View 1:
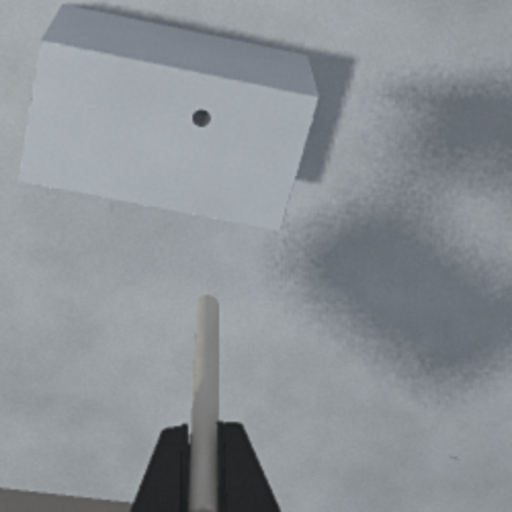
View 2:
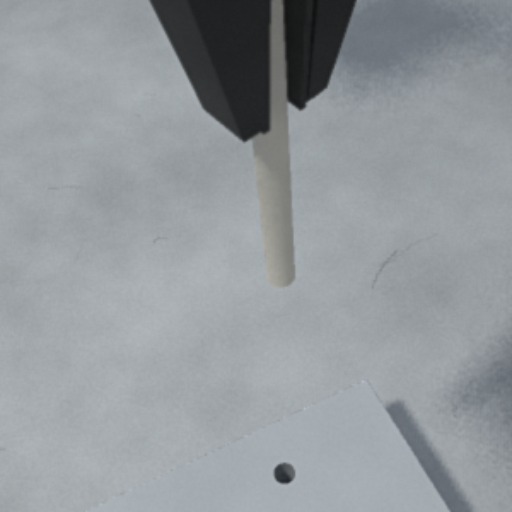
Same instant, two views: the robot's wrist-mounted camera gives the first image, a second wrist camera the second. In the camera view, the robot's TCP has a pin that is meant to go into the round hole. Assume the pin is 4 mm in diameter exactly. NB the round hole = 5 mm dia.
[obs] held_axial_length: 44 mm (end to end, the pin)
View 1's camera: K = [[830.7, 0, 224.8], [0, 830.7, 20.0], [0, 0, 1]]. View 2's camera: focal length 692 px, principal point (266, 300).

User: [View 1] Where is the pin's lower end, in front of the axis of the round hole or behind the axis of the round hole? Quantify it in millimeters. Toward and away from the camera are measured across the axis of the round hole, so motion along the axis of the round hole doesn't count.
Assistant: 0 mm
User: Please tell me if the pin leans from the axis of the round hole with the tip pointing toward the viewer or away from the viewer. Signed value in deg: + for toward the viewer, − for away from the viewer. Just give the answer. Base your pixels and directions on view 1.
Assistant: 0
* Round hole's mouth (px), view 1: (201, 118)
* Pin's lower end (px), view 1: (207, 303)
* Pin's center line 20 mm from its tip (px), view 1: (205, 384)
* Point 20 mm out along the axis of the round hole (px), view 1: (199, 154)
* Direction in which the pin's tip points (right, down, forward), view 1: [-0.01, -0.31, 0.95]
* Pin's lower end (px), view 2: (281, 277)
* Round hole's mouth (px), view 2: (284, 473)
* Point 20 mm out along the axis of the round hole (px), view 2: (281, 440)
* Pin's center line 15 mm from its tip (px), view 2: (275, 205)
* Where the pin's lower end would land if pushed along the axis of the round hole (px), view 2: (293, 467)
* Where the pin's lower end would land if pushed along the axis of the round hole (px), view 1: (211, 119)
